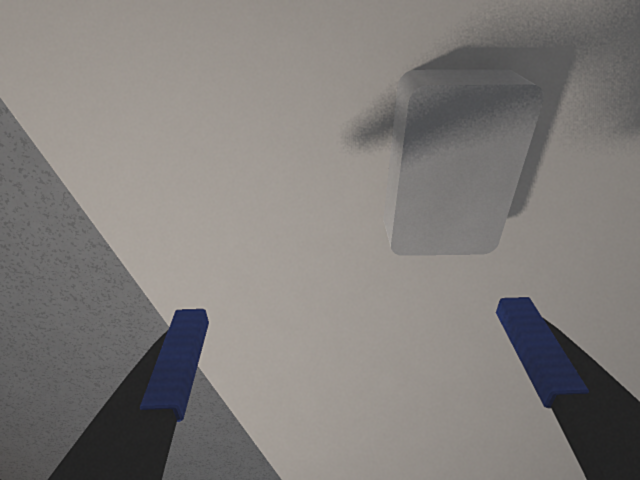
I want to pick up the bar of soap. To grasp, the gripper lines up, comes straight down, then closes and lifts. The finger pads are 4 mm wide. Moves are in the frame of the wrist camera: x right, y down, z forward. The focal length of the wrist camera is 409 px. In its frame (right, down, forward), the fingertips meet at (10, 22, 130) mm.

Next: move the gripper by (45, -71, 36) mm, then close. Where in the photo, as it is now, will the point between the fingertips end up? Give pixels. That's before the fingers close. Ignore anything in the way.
(457, 120)

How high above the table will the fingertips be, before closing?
11 mm

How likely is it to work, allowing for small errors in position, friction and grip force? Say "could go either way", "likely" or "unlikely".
likely
